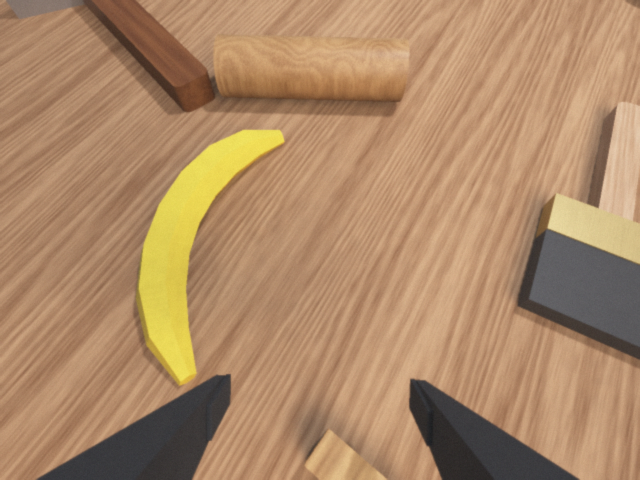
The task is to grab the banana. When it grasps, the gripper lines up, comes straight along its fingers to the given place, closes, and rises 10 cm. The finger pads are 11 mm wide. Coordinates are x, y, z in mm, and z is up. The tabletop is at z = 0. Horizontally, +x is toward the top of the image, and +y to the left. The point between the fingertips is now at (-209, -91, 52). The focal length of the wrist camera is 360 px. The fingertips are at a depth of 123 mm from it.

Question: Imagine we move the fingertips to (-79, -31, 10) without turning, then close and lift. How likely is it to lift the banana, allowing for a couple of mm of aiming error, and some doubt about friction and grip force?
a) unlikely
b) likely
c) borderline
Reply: c

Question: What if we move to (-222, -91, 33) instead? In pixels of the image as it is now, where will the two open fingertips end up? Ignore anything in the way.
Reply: (238, 431) and (401, 435)

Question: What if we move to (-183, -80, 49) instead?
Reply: (212, 318) and (371, 321)
